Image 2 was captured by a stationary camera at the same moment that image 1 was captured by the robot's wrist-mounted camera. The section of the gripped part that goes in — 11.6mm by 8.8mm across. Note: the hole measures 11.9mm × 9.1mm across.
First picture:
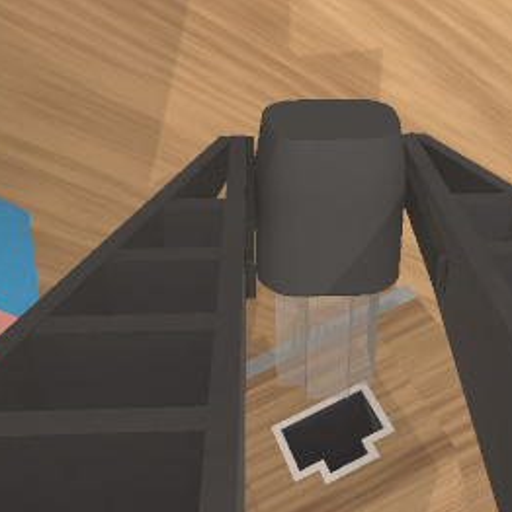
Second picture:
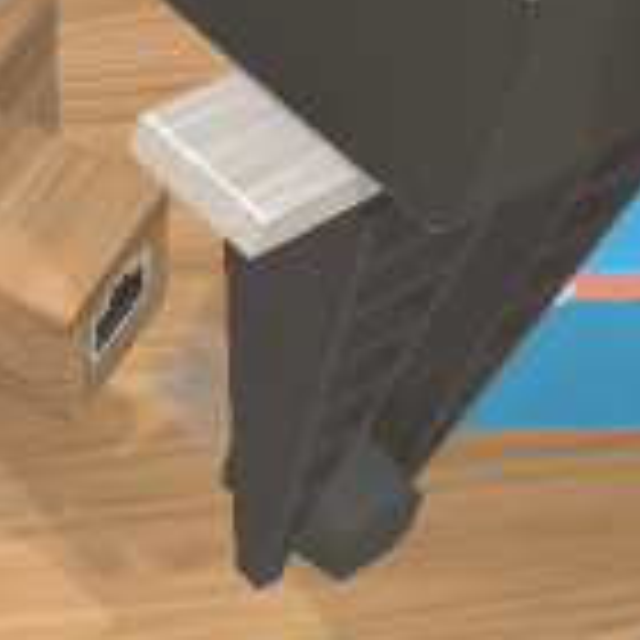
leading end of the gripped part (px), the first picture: [323, 367]
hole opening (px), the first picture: [331, 429]
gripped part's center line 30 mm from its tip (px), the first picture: [329, 151]
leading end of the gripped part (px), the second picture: [182, 356]
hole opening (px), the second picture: [119, 308]
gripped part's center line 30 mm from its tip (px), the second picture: [354, 514]
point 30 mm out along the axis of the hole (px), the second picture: [330, 411]
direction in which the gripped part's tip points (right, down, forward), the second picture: [-0.66, -0.53, 0.54]
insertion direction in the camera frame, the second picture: [-0.84, -0.34, 0.42]
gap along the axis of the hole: 10 mm
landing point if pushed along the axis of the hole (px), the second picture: [112, 322]
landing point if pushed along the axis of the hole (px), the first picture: [340, 417]
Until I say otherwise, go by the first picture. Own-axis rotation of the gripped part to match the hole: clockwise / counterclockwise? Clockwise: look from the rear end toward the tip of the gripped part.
counterclockwise
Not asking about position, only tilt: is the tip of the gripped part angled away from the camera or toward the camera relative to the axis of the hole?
toward
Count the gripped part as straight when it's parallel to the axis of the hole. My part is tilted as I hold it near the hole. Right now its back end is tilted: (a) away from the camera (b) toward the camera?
a
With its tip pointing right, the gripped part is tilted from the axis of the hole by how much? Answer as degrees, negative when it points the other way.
-16
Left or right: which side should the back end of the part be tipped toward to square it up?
Left
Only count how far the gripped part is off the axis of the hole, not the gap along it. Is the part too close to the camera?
No.
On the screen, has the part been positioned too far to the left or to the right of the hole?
It has been positioned too far to the right.
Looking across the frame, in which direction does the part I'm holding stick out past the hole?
To the right.
